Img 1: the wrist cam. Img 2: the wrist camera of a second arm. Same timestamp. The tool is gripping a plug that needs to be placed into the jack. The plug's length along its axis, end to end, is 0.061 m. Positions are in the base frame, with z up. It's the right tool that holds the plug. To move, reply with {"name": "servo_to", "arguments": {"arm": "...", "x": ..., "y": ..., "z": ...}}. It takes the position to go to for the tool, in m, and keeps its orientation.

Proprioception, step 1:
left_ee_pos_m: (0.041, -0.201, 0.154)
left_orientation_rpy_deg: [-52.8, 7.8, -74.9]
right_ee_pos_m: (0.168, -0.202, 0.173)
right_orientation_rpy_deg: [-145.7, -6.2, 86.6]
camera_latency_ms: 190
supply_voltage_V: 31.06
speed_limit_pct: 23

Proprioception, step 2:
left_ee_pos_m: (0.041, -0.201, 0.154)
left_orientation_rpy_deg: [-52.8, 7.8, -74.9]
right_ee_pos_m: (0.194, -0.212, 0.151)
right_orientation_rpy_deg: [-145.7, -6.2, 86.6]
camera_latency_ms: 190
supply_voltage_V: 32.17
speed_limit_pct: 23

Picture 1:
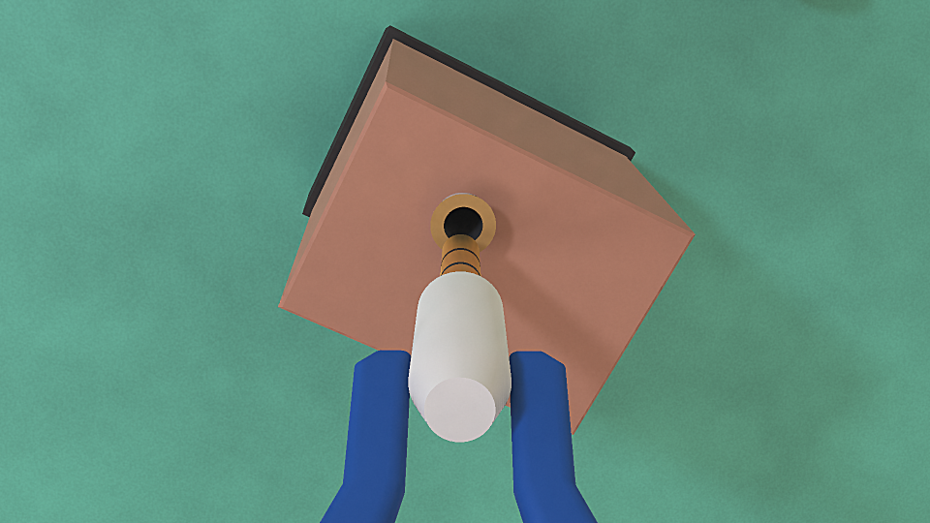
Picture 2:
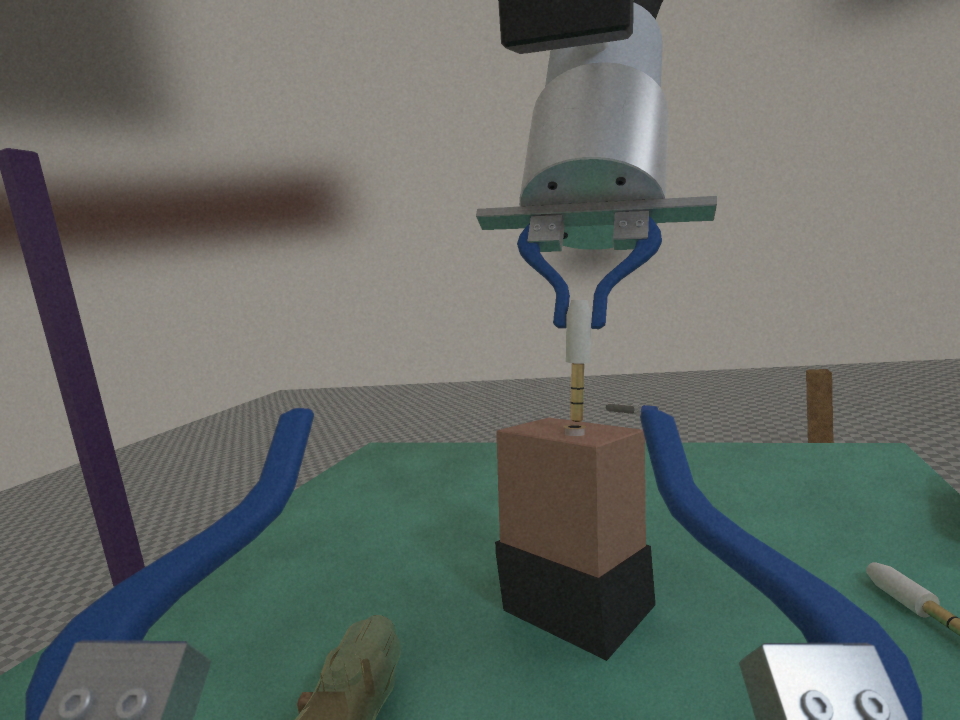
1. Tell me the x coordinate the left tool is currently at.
0.041 m
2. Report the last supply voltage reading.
32.17 V
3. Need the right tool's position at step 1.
(0.168, -0.202, 0.173)
